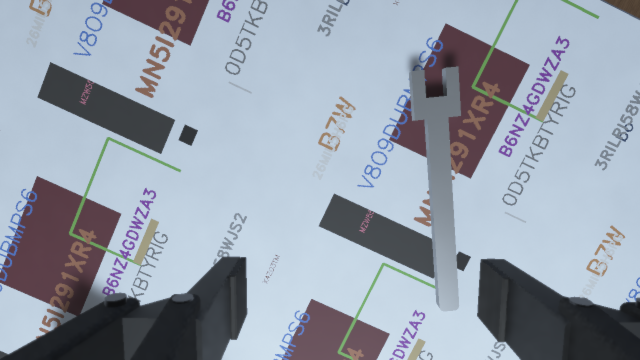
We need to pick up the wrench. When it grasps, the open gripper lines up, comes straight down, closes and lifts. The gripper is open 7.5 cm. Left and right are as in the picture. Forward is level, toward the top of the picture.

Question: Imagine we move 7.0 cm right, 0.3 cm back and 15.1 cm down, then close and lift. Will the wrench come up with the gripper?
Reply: Yes.

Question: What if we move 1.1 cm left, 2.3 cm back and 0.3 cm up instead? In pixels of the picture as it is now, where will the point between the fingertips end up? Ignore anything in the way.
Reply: [329, 357]

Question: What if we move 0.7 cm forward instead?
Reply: [362, 265]

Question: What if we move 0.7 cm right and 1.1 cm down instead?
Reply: [380, 274]

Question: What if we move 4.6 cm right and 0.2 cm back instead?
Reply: [505, 294]
